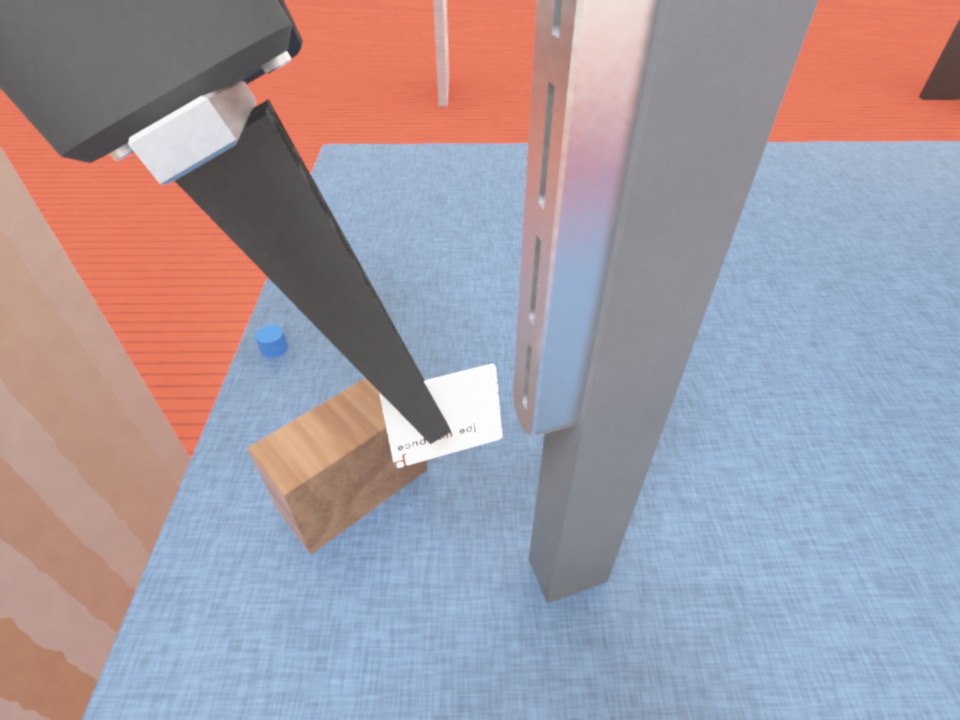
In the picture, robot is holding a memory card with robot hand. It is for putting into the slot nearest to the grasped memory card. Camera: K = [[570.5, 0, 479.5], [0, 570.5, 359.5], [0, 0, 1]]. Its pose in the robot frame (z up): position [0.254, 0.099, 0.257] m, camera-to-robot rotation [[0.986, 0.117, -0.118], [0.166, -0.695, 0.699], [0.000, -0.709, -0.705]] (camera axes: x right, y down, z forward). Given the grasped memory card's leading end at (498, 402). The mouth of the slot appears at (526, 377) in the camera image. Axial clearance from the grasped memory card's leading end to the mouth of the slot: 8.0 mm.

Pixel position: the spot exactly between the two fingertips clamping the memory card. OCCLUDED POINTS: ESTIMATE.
(435, 424)

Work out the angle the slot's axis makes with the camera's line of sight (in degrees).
72.5°

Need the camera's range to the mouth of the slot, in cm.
15.8 cm

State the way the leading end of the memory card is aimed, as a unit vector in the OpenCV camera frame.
[0.94, -0.23, 0.24]

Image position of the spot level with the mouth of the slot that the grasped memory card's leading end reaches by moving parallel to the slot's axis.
(523, 395)

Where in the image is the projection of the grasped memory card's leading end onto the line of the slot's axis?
(499, 384)

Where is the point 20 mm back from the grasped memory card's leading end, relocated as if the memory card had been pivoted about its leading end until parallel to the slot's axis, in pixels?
(430, 420)

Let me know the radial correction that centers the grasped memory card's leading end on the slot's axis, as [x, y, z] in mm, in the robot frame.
[0.4, -0.8, 8.5]

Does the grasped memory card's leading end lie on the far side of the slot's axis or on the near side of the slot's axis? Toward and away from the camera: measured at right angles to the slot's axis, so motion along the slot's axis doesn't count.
far side

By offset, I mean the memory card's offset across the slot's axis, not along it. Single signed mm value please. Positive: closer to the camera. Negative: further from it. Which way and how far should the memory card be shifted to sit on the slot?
7

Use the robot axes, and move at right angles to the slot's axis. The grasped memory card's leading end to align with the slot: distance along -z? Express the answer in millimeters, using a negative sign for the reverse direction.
-9

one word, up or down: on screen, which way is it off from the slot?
down

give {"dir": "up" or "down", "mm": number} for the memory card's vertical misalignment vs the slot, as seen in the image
{"dir": "down", "mm": 5}

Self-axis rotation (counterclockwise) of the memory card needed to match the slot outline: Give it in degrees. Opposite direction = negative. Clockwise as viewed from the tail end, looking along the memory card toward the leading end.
-17.0

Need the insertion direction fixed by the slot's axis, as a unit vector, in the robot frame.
[0.88, 0.48, 0.00]

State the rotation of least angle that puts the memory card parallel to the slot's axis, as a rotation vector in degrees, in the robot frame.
[0, 0, 0]
